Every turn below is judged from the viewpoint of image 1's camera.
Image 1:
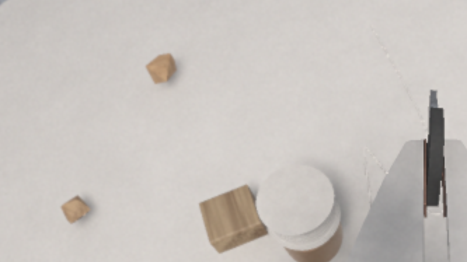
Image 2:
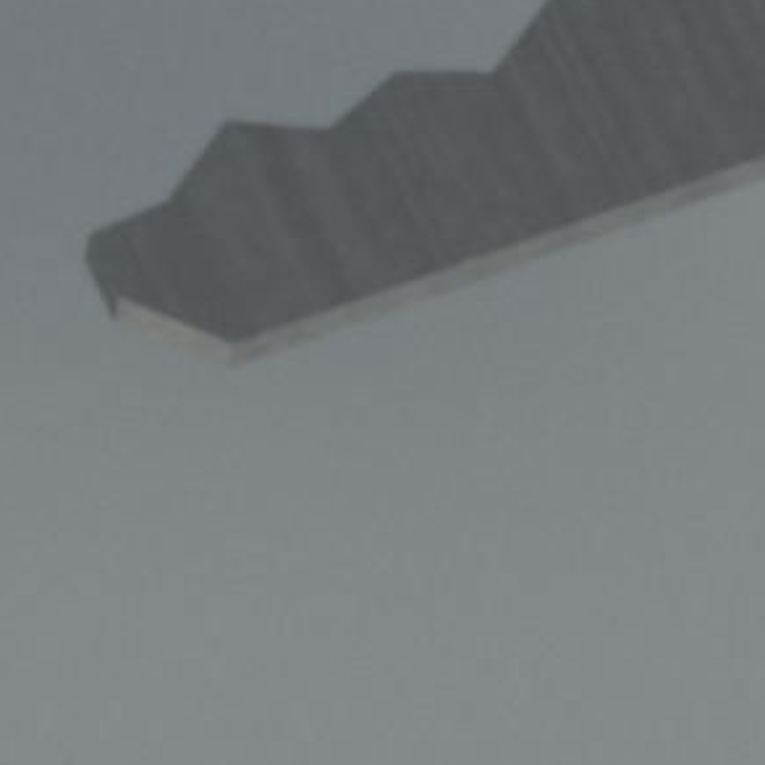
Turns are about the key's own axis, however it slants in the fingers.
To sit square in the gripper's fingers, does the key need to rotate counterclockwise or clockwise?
counterclockwise
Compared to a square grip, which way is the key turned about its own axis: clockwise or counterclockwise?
clockwise
